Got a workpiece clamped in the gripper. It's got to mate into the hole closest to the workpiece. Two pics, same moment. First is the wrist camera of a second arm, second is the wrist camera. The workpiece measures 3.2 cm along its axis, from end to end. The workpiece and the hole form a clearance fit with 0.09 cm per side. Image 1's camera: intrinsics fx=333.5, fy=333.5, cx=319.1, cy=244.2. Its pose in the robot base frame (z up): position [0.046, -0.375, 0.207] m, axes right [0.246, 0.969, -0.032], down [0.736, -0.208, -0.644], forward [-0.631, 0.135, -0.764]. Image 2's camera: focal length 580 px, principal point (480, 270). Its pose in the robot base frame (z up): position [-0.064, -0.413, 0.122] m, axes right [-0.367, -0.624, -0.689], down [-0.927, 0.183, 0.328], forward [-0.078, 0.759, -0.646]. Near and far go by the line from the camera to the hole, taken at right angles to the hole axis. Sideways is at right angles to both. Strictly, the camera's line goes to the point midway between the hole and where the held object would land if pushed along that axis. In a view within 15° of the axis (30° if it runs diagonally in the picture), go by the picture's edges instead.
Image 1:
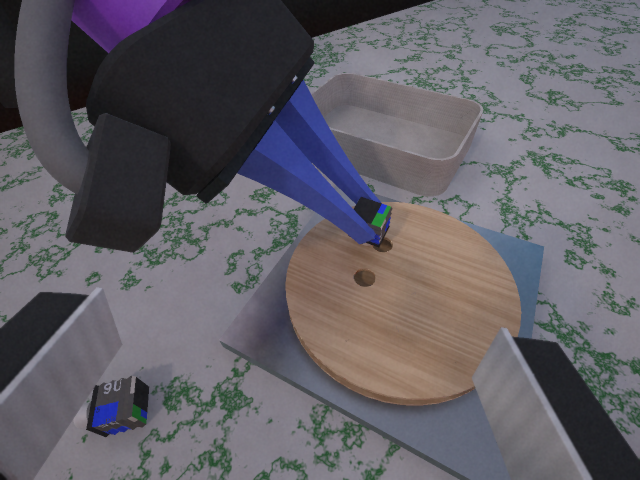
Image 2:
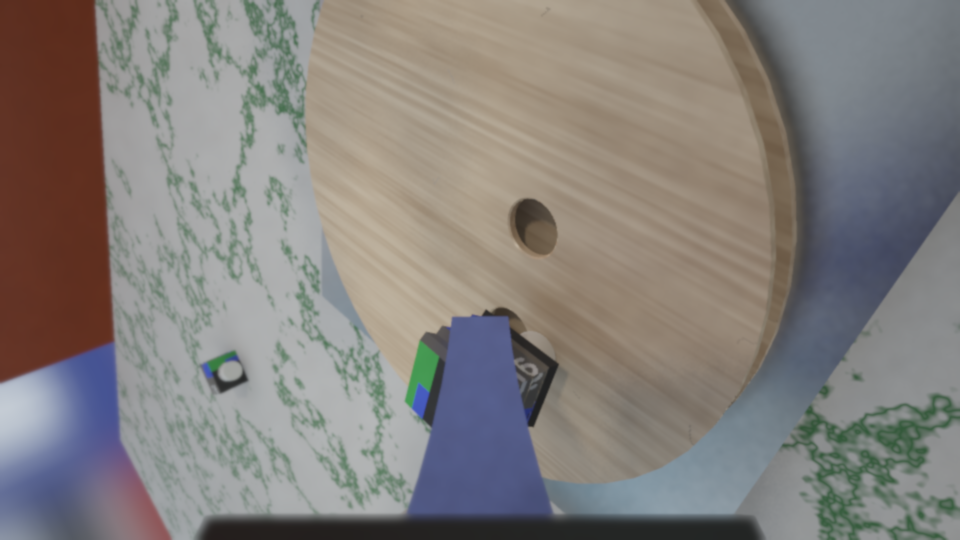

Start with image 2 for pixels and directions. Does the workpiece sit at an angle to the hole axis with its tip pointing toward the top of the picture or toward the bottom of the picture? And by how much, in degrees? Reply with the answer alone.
down, 5 degrees
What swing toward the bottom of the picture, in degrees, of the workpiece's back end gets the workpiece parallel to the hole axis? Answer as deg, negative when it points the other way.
+5
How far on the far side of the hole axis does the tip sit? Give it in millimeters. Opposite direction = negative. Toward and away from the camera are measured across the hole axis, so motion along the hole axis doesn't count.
-6.4
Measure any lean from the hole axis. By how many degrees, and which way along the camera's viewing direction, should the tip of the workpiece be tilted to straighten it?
6° toward the camera
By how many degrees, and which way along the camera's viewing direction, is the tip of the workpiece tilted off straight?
6° away from the camera
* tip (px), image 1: (368, 239)
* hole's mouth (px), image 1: (382, 244)
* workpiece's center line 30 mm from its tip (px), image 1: (370, 213)
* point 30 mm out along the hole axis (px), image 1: (387, 214)
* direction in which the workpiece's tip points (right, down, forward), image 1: [0.08, 0.54, 0.84]
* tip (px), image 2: (536, 354)
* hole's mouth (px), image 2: (507, 332)
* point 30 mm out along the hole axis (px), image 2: (421, 384)
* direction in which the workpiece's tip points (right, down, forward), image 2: [0.67, -0.20, 0.71]
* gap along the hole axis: 1.0 mm
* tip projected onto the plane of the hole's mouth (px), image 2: (538, 352)
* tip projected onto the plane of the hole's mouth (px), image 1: (368, 240)
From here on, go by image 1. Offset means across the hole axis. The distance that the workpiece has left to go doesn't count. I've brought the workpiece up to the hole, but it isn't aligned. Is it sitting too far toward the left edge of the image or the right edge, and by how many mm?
The left edge, 10.5 mm
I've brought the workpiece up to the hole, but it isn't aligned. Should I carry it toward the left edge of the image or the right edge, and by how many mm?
The right edge, 10.5 mm
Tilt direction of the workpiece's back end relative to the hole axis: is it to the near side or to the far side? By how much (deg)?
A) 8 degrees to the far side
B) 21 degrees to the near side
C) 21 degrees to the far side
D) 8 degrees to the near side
D
